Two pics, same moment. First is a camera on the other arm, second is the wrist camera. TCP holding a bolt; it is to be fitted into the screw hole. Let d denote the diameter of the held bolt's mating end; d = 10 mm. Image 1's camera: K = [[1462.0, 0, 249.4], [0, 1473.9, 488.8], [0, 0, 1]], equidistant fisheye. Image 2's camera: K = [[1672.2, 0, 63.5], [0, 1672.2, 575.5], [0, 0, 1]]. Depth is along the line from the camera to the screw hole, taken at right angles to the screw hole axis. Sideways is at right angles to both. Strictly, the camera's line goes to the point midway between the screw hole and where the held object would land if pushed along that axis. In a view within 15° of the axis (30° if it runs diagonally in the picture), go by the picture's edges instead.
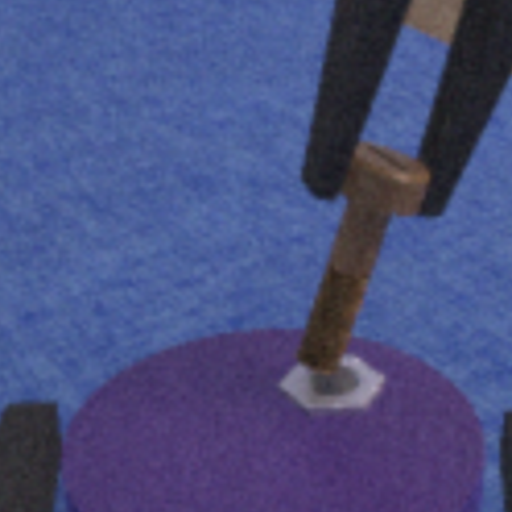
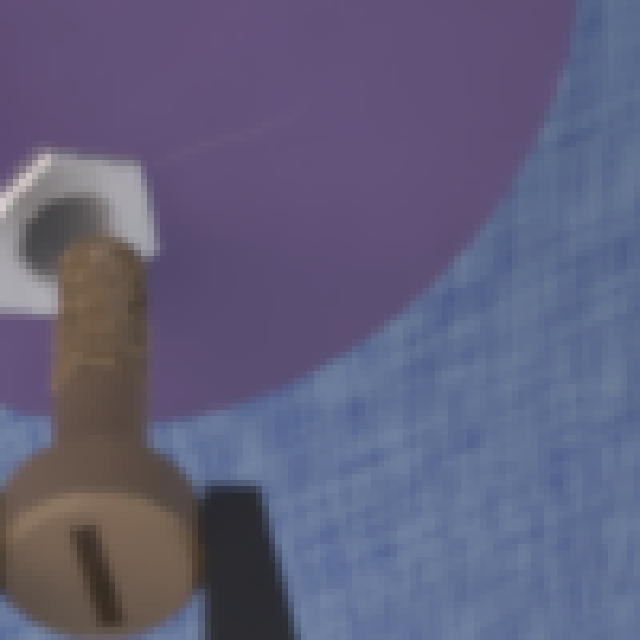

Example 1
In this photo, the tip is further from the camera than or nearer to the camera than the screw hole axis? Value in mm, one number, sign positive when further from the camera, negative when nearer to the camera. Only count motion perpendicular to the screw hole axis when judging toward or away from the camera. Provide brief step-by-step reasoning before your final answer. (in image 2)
Image 2: tip at (102, 270), screw hole at (69, 241)
Image 1: tip at (317, 363), screw hole at (331, 380)
Let g be the gap along the axis, d the offset away from image 2's camera, and s the offset to the right in image 2
s ≈ 1.4 mm
In image 2 it looks 4.5 mm out along the axis: 0.62 g + 0.79 d = 4.5
In image 1 it looks -3.1 mm across the axis (right is positive): -0.74 d - 0.68 s = -3.1
Solving: g = 3.6 mm, d = 2.9 mm
So: 2.9
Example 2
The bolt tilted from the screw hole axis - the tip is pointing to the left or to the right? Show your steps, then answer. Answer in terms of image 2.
Tip at (102, 270)
30 mm back along its center line: (100, 452)
If it were straight, that would be at (205, 439)
The difference has a component of 96.4 px to the left
At about 10.36 px/mm, that's 96.4 / 10.36 = 9.3 mm
Its tail end leans asin(9.3 / 30) = 18° that way, so its tip points to the right
So: right
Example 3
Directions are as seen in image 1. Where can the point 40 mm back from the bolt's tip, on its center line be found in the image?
(376, 189)
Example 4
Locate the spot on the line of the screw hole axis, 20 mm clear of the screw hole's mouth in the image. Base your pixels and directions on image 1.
(330, 297)
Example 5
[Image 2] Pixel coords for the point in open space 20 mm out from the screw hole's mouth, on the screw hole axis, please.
(133, 347)
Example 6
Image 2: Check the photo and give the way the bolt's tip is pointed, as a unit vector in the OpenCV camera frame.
[0.03, -0.71, 0.70]
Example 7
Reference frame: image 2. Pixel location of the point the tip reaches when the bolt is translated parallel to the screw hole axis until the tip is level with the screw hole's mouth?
(91, 252)
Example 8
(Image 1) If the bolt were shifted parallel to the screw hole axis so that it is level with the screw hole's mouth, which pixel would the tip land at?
(317, 377)
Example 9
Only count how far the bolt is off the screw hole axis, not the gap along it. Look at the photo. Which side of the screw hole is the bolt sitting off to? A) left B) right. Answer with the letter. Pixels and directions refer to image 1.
A
